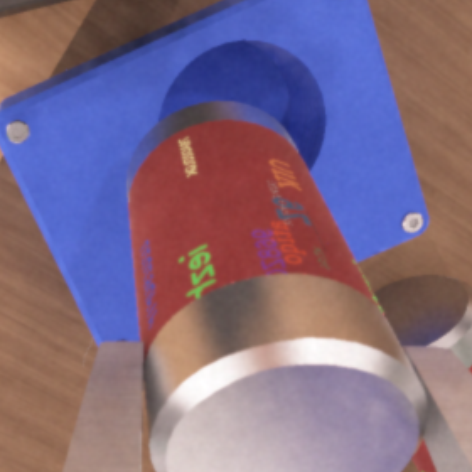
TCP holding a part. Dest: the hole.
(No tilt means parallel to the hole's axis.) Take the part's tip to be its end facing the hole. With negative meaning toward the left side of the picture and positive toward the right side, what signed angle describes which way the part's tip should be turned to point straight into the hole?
-4°
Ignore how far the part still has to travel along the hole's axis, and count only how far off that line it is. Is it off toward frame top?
No
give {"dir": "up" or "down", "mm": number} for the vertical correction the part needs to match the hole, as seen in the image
{"dir": "up", "mm": 8.1}
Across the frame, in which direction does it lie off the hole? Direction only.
left
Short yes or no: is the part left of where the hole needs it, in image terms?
Yes
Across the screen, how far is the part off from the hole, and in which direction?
10.2 mm to the left
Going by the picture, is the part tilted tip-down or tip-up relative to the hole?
tip-up
